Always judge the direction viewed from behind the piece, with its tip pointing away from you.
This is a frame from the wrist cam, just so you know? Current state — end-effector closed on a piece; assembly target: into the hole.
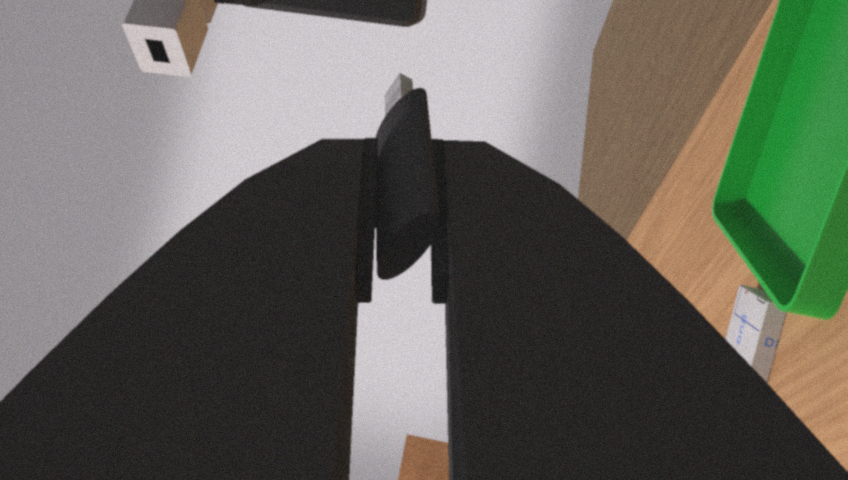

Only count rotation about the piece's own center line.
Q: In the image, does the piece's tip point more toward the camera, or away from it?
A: away
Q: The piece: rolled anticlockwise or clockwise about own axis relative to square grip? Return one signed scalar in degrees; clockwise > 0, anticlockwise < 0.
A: 31
